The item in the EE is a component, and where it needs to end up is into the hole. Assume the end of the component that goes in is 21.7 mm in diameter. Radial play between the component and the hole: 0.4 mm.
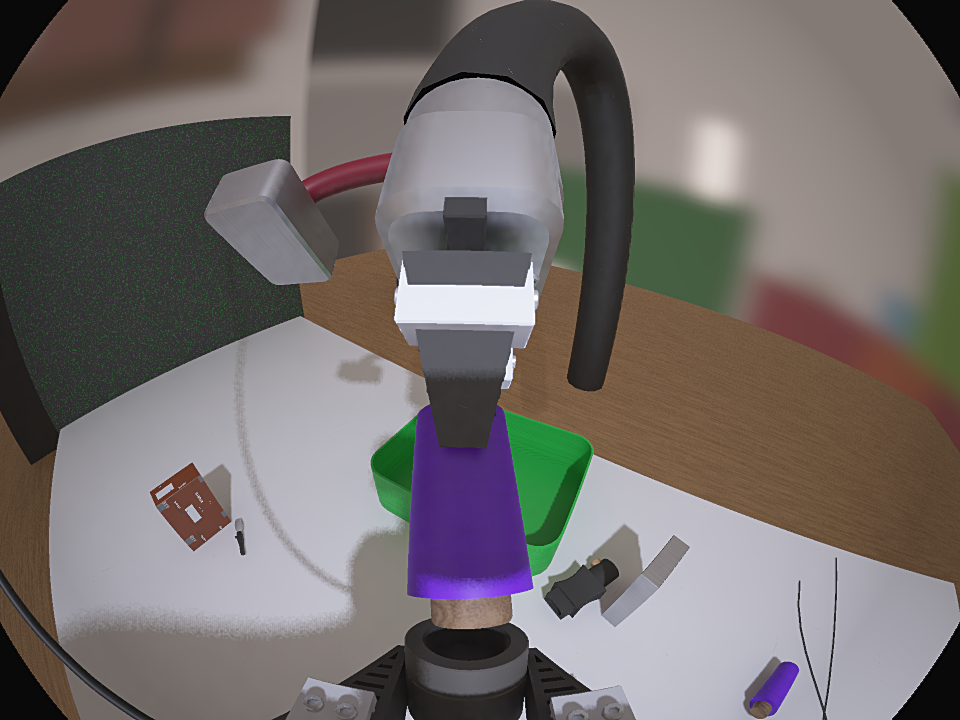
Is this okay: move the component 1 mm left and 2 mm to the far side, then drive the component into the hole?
Not yet. Tilt the component's rear end 5° right and 18° to the near side, pivoting on its tip. Then make that move, and slide it straight in.
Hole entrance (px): (466, 638)
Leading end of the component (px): (472, 622)
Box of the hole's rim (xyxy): [426, 621, 507, 658]
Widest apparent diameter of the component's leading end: 77 px
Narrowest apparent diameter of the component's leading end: 12 px
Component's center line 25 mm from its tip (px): (466, 536)
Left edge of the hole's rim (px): (426, 636)
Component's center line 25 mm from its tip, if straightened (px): (474, 538)
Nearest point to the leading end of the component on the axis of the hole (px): (467, 618)
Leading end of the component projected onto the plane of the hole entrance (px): (471, 642)
